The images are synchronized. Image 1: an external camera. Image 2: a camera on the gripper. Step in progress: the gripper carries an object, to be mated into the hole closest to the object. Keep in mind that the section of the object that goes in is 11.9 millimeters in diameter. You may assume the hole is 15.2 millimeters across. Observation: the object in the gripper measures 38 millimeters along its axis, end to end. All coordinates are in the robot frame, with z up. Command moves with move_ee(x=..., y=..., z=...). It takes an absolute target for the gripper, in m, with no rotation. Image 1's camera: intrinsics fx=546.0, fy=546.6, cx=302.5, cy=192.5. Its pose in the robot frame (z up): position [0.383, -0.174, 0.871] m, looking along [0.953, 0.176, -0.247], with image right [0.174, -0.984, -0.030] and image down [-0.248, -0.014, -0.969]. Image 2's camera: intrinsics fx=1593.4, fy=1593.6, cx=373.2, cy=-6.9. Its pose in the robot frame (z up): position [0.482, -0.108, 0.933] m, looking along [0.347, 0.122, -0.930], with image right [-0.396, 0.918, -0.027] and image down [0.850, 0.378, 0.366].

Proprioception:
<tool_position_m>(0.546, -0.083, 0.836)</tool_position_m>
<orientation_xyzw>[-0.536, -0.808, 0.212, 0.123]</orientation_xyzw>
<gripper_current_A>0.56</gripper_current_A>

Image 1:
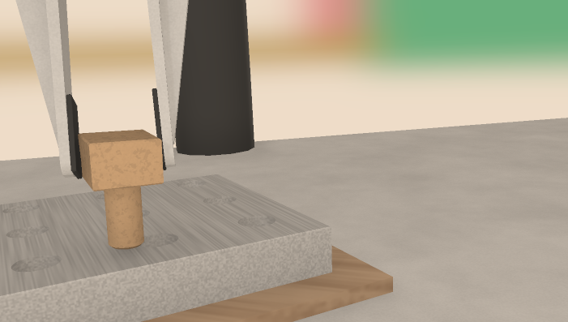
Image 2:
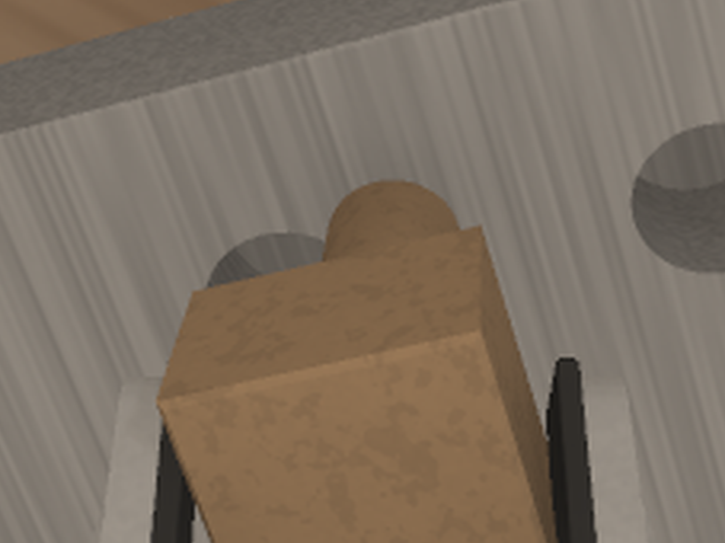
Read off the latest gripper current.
0.56 A
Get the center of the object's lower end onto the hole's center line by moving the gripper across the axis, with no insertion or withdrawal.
move_ee(x=0.558, y=-0.089, z=0.836)
